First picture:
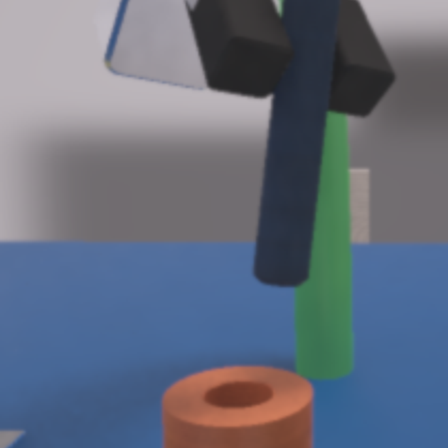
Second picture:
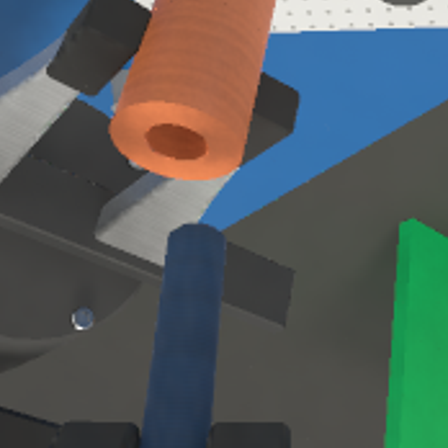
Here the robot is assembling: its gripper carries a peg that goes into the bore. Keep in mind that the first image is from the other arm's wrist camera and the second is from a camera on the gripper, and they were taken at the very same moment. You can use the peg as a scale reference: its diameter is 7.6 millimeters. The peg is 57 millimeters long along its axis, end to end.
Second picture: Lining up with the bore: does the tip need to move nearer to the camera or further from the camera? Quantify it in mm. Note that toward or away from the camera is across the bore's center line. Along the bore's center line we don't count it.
Further, 1.9 mm

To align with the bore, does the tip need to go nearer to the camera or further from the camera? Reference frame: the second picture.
Further

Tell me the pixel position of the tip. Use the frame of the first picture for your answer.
[280, 282]

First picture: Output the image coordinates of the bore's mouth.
[239, 393]

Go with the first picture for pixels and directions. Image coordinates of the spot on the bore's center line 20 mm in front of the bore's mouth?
[238, 240]

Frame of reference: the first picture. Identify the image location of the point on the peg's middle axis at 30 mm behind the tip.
[305, 57]

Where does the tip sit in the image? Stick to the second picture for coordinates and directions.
[198, 233]

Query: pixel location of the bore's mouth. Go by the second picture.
[176, 143]

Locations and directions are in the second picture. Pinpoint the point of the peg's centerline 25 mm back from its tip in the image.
[175, 438]

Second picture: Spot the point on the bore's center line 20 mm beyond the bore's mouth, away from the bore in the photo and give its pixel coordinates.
[139, 273]

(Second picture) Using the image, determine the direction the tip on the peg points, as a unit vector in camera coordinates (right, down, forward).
[0.00, -0.78, 0.62]

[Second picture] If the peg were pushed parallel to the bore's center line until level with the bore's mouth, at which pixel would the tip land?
[218, 146]

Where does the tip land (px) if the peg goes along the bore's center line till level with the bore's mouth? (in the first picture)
[279, 382]

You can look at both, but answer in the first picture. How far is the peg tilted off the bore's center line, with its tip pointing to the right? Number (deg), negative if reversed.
-6
